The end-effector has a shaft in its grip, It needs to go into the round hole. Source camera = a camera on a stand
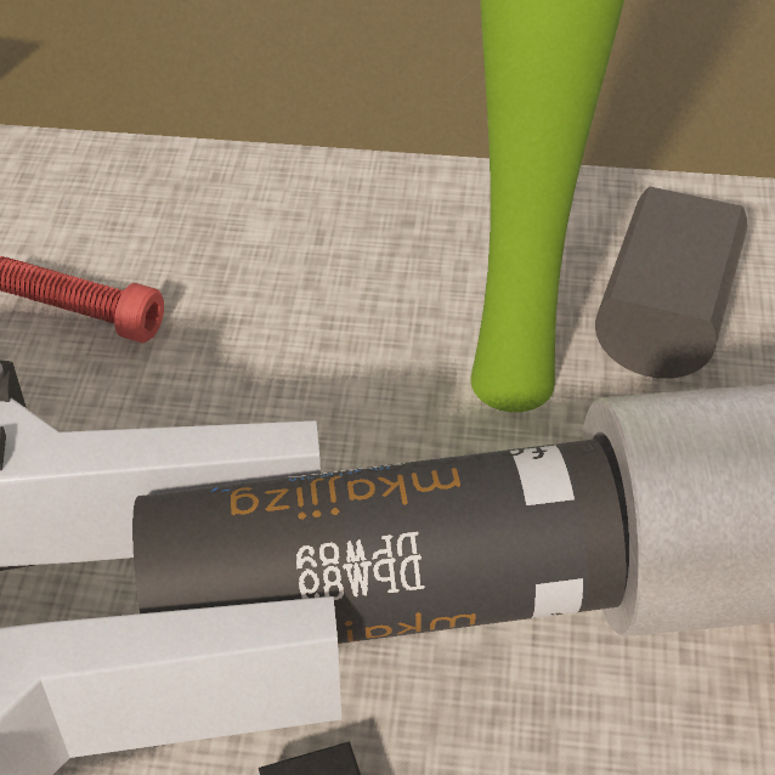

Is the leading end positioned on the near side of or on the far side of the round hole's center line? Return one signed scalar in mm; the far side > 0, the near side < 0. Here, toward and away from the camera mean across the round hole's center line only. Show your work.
Leading end at [603, 522], round hole at [606, 516]
Gap along the axis ≈ 0.7 mm
Pushed straight in, it lands at [608, 522]
Its miss has a component of 0.9 px to the near side
Scale that way ≈ 1.5 px/mm
Offset = 0.9 / 1.5 = 0.6 mm
Answer: -0.6

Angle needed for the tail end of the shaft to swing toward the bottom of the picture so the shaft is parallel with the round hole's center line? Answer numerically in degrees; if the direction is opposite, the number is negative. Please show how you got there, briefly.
Leading end at [603, 522]
50 mm back along its center line: [276, 564]
If it were straight, that would be at [275, 551]
The difference has a component of 13.3 px toward the bottom of the picture
At about 6.69 px/mm, that's 13.3 / 6.69 = 2.0 mm
Its tail end leans asin(2.0 / 50) = 2° that way, so its leading end points toward the top of the picture
Answer: -2

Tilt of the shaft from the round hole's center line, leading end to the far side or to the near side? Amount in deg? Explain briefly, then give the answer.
If it were straight, the shaft would be seen about 77° from end-on
It's seen about 78° from end-on
Its tail end leans 78 - 77 = 1° to the far side, so its leading end points to the near side
Answer: near side, 1°

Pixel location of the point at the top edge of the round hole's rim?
[598, 432]

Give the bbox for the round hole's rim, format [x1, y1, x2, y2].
[586, 431, 629, 602]

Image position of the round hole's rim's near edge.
[627, 514]

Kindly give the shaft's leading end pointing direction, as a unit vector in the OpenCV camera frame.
[0.99, -0.12, 0.05]

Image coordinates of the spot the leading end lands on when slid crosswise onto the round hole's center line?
[602, 517]
